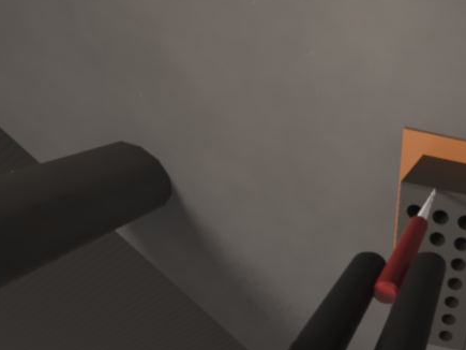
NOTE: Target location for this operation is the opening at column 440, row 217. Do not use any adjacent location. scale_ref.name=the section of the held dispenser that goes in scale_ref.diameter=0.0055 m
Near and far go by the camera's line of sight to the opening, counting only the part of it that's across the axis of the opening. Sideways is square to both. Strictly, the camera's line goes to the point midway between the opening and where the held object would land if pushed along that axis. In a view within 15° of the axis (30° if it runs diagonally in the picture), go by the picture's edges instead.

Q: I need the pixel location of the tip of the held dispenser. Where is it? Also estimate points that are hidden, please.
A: [435, 189]

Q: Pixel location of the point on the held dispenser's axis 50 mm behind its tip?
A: [419, 223]

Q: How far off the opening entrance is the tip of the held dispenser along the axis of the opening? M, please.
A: 0.000 m

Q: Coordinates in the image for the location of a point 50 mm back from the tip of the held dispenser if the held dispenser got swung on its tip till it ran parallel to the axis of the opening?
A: [412, 228]

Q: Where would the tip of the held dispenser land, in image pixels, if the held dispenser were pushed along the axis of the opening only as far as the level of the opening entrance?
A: [435, 189]

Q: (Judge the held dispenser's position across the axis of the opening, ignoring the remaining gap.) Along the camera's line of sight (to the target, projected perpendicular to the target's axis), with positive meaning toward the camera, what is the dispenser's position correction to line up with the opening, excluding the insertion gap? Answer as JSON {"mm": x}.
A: {"mm": -16}

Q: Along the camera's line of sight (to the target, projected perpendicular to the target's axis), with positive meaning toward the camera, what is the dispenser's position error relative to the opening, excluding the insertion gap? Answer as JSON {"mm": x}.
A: {"mm": 16}

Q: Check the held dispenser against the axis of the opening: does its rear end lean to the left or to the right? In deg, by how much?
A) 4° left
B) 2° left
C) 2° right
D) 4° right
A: C

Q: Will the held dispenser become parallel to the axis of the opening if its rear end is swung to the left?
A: yes

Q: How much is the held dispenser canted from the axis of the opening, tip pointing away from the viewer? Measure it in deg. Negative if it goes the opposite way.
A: +5

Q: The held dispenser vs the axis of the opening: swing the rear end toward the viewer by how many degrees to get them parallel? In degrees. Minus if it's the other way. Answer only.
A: -5
